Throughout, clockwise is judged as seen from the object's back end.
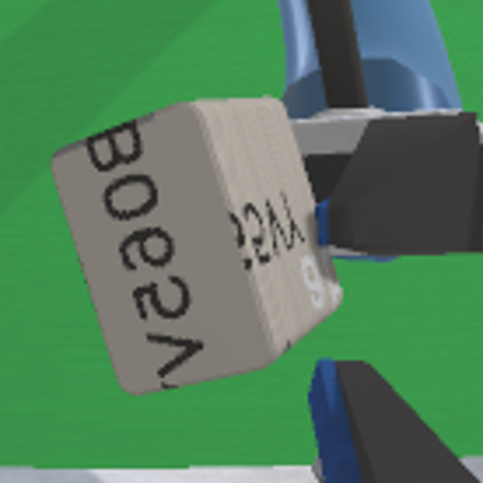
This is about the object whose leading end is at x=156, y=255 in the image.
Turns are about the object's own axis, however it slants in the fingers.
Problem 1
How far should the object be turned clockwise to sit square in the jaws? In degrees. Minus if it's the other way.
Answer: -14
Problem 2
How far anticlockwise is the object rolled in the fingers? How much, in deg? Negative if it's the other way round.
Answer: -14
